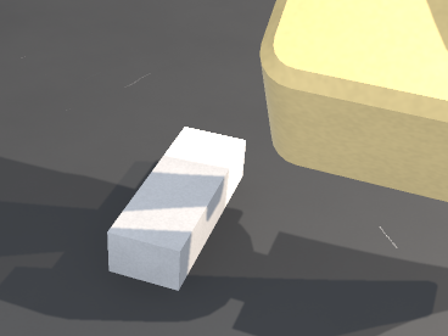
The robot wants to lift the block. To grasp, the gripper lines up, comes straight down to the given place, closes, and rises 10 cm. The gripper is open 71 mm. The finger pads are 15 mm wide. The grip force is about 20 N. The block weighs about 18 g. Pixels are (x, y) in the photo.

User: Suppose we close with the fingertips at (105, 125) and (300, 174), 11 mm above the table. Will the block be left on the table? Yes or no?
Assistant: No
